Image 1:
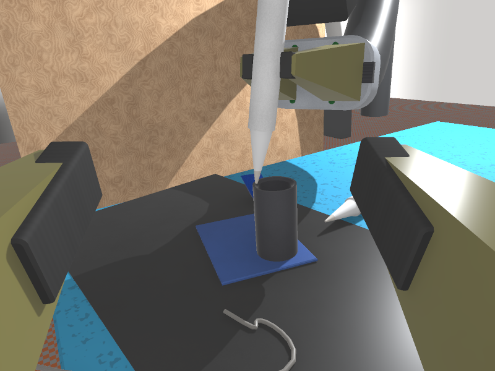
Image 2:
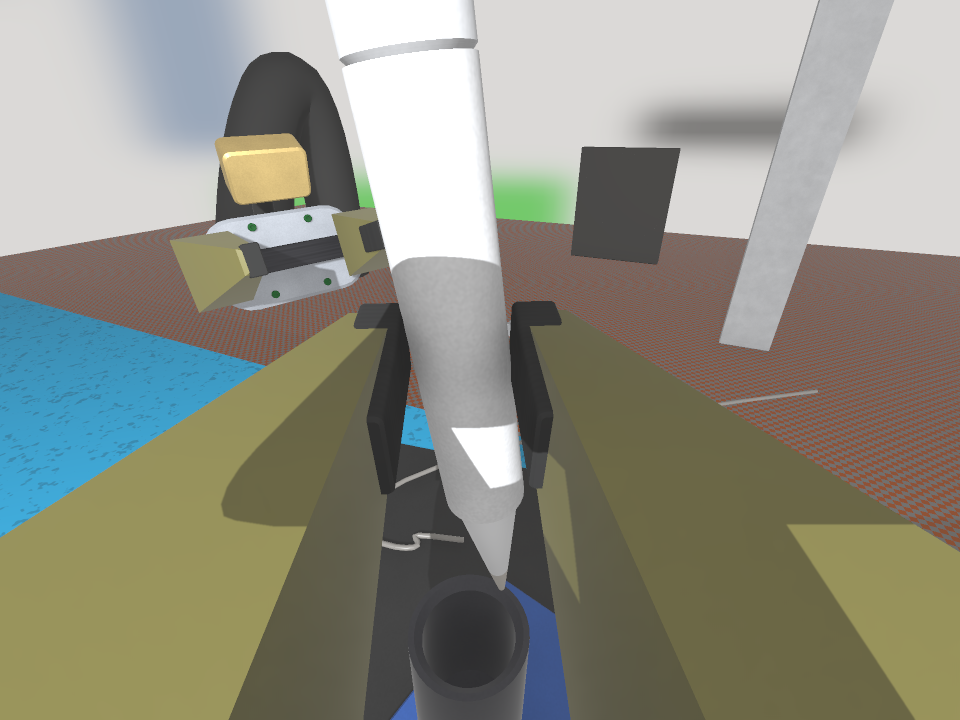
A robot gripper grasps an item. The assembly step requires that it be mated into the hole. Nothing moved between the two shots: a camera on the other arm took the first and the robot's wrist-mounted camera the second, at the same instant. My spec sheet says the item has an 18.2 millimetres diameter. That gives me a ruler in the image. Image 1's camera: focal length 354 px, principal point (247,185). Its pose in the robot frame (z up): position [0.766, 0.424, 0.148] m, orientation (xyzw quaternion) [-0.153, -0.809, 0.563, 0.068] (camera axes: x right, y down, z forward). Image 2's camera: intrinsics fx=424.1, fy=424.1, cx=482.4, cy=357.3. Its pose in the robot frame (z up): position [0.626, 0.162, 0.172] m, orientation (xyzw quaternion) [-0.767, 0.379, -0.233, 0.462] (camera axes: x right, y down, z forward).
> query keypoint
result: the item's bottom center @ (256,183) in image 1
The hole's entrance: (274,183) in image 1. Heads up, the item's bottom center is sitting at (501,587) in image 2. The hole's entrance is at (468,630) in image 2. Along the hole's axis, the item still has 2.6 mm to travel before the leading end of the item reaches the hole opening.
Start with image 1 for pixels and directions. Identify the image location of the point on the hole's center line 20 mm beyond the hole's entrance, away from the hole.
(273,156)
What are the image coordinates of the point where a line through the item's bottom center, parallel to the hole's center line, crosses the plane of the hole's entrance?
(256,186)
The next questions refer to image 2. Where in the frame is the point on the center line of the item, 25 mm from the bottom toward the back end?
(491,529)
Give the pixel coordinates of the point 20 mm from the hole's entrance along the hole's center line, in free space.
(468,580)
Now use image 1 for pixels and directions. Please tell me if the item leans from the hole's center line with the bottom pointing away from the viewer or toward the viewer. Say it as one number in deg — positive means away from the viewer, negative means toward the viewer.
1
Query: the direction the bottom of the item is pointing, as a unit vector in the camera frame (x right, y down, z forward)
[-0.08, 0.92, 0.38]
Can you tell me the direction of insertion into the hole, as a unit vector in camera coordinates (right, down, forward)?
[0.06, 0.93, 0.36]
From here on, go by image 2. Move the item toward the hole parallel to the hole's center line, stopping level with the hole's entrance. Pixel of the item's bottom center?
(501,592)
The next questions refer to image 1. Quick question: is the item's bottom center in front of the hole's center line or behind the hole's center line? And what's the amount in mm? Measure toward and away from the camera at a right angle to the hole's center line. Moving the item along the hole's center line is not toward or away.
3.9 mm in front
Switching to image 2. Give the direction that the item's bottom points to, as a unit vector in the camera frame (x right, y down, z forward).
[0.12, 0.85, 0.51]
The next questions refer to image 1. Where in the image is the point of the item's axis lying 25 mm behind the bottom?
(259,149)
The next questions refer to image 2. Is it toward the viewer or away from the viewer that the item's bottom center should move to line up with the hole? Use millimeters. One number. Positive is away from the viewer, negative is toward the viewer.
-10.4
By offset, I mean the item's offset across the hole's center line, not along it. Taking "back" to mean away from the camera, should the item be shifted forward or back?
forward
